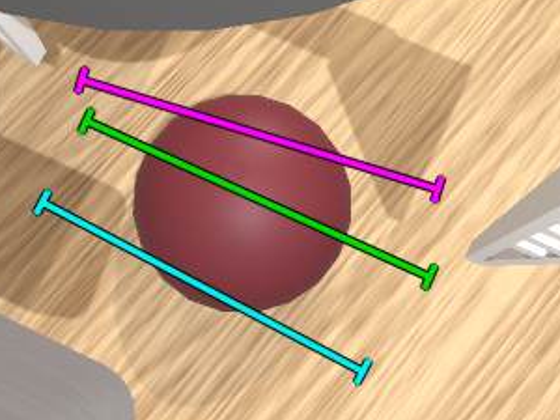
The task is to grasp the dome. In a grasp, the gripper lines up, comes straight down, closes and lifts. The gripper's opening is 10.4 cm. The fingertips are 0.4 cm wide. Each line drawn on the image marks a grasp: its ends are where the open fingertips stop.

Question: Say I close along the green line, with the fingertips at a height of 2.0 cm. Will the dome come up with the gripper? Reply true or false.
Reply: false
